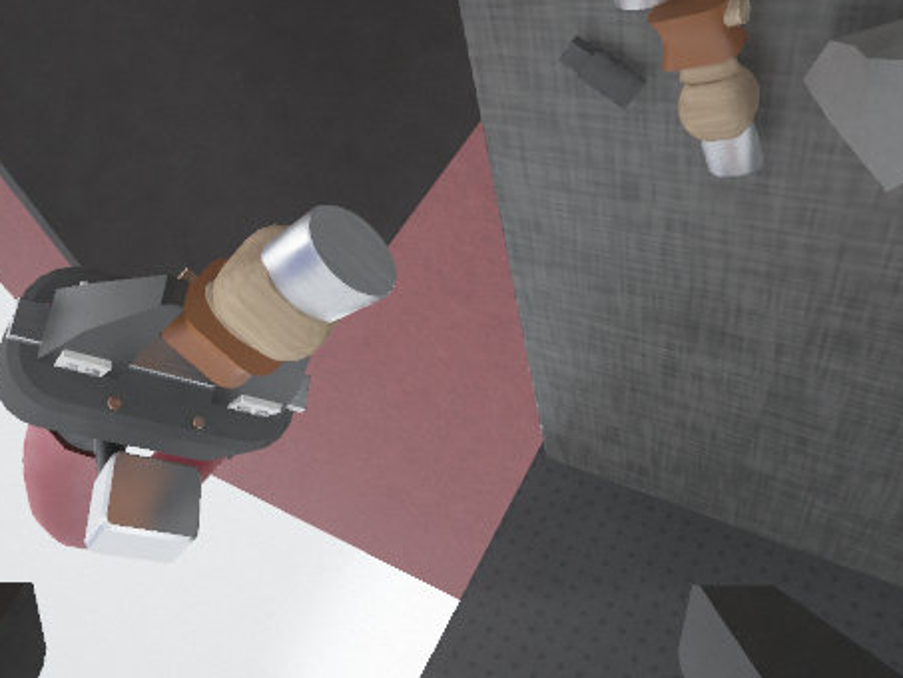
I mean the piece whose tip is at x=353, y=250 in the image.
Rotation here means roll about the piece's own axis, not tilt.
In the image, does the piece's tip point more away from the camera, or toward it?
Toward

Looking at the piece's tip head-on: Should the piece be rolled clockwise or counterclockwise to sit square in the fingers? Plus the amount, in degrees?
Counterclockwise, 26°

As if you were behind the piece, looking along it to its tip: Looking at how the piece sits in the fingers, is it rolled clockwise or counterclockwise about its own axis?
Counterclockwise
